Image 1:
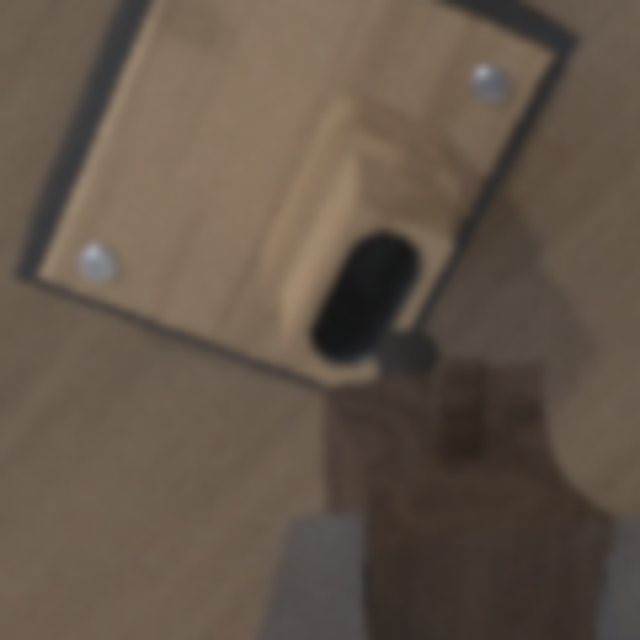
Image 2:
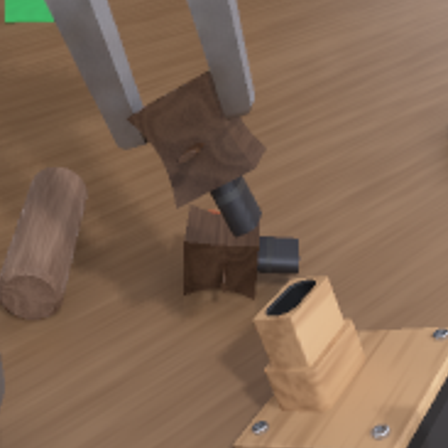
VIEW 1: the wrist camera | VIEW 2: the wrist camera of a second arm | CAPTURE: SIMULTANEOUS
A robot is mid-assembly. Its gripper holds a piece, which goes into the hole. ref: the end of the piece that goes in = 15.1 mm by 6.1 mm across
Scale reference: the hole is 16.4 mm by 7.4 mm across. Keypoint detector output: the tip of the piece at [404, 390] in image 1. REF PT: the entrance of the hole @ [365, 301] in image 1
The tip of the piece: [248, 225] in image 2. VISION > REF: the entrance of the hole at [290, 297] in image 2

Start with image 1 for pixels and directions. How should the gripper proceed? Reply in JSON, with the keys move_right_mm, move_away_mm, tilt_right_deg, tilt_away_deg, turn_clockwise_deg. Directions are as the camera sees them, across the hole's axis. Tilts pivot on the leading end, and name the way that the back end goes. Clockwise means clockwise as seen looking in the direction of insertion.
{"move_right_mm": -3.0, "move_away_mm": 1.7, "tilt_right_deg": -7, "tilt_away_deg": -4, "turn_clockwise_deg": 25}
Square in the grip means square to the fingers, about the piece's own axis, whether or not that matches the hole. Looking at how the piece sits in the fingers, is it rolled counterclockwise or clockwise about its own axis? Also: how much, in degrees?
Clockwise, 0.5 deg
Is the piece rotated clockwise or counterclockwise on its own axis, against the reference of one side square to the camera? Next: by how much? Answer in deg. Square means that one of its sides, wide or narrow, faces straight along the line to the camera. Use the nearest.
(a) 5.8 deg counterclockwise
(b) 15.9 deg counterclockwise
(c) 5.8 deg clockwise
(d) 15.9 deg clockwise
d
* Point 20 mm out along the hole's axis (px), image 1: [374, 402]
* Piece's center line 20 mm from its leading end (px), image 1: [449, 521]
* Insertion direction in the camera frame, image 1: [-0.08, -0.54, 0.84]
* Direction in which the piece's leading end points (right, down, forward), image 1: [-0.21, -0.58, 0.79]
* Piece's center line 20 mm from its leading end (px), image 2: [207, 147]
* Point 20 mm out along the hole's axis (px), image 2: [262, 223]
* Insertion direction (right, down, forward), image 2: [0.36, 0.86, 0.35]
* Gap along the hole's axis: 21.2 mm
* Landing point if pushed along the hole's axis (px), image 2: [279, 304]
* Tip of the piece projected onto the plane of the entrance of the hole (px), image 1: [392, 284]
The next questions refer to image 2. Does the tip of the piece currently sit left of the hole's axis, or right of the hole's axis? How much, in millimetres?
Left, 3.2 mm
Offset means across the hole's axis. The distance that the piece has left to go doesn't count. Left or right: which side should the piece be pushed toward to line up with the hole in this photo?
right
